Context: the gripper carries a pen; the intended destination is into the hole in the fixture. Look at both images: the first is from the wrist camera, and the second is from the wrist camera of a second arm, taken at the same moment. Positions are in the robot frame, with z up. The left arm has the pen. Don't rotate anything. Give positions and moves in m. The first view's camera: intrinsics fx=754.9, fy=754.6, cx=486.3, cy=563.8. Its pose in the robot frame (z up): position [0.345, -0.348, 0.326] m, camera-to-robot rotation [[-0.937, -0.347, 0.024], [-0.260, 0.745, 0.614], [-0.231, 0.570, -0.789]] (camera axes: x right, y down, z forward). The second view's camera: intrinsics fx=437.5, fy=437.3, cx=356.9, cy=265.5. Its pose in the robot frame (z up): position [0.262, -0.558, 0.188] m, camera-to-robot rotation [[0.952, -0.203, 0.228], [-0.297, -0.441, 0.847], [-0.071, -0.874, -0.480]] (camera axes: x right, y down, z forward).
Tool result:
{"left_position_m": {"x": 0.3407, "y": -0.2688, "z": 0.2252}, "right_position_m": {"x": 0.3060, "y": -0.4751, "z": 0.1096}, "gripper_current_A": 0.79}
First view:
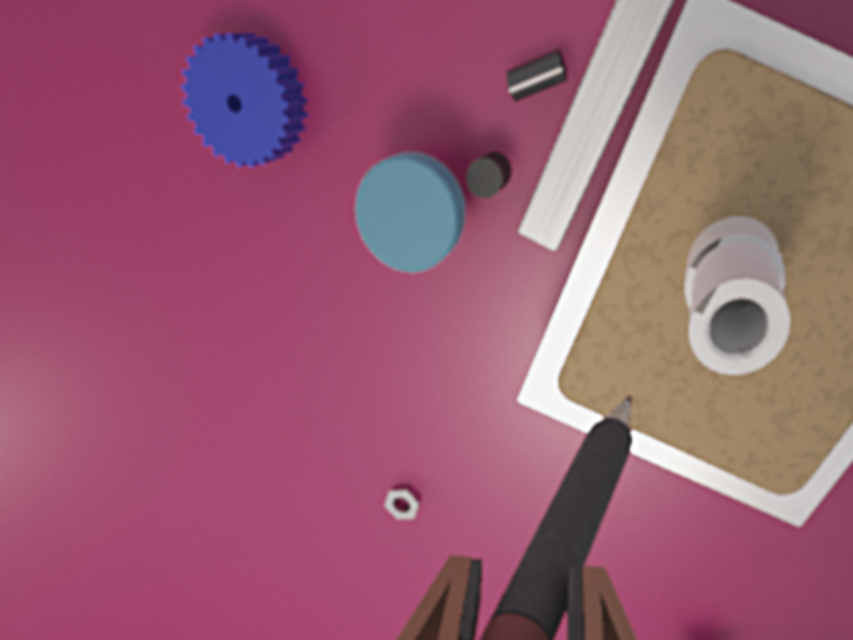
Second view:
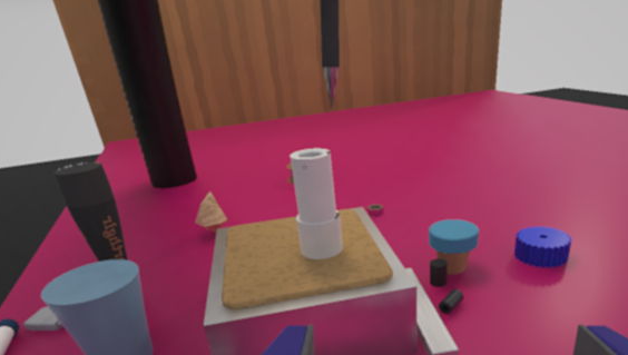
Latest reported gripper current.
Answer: 0.79 A
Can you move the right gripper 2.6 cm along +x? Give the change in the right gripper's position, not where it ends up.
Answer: {"x": 0.0260, "y": 0.0000, "z": 0.0000}
